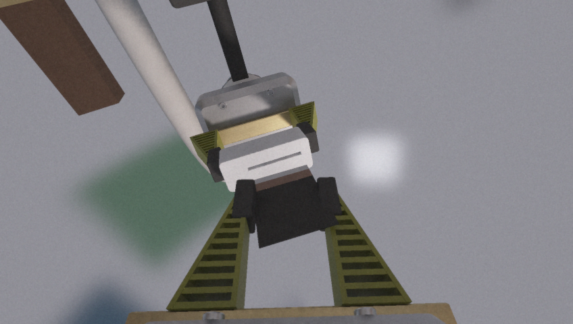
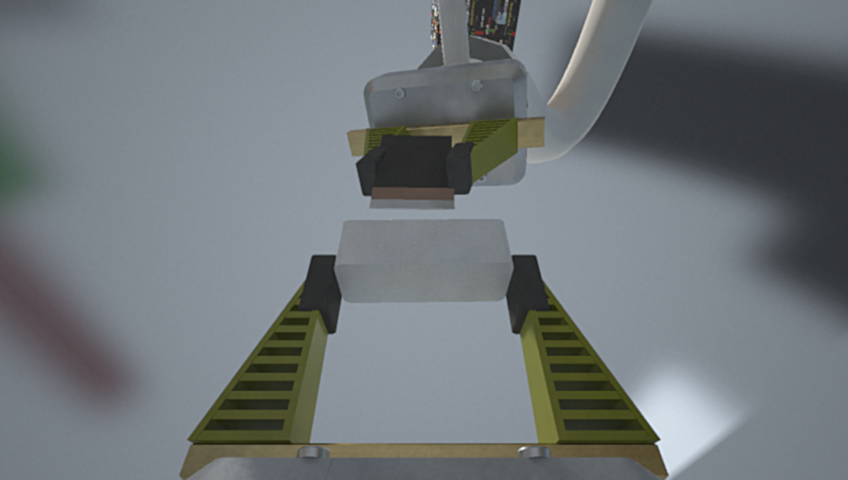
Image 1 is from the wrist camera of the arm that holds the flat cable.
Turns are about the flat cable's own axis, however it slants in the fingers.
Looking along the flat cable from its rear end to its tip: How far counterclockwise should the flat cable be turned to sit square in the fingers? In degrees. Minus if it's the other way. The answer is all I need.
-11

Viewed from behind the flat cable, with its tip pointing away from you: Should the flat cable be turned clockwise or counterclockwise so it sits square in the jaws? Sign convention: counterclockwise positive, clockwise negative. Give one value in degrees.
-11

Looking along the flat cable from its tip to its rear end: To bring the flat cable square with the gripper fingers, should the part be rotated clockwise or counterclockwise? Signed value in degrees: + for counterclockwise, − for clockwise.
11

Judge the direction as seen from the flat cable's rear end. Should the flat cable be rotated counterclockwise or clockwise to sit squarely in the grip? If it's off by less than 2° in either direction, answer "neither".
clockwise

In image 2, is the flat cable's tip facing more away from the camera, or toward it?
toward
